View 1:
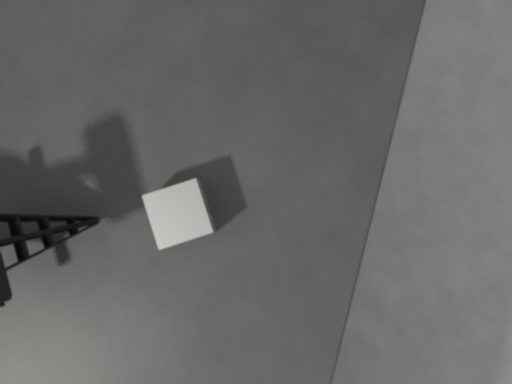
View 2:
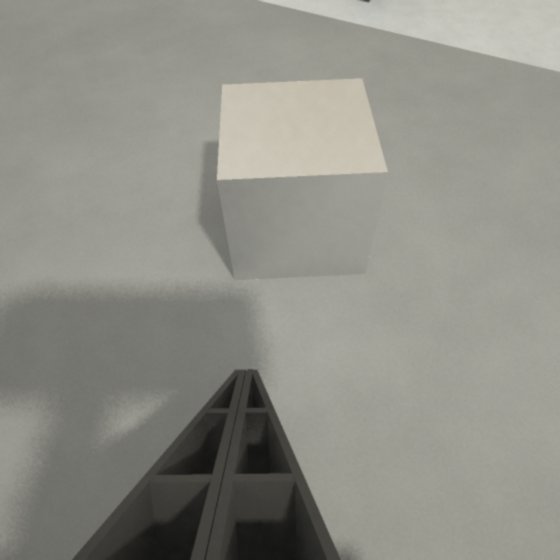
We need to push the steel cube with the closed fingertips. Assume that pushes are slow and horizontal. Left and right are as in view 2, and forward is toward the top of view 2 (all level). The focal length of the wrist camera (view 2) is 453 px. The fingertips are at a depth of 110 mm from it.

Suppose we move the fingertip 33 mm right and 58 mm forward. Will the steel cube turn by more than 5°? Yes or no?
Yes

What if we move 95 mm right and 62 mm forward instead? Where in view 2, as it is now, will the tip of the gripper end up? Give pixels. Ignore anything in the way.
(552, 204)

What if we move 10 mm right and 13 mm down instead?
(289, 410)
